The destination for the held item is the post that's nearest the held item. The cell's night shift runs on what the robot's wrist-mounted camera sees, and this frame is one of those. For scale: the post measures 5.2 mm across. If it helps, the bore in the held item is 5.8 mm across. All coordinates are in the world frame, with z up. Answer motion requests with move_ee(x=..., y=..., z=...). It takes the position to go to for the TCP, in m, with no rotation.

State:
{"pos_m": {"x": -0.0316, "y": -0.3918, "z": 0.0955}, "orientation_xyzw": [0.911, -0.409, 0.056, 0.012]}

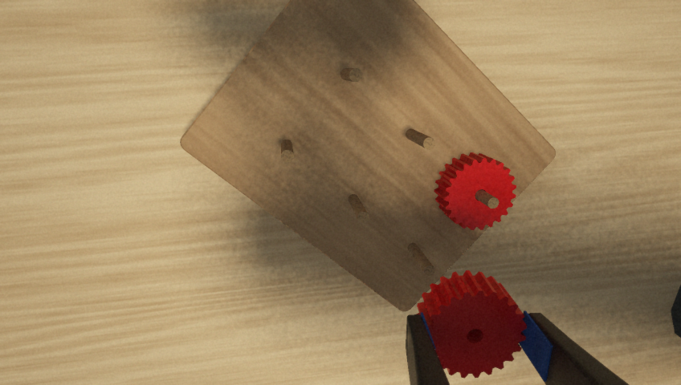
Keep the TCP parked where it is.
move_ee(x=-0.0316, y=-0.3918, z=0.0955)

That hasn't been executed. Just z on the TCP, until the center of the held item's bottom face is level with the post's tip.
move_ee(x=-0.0316, y=-0.3918, z=0.0594)
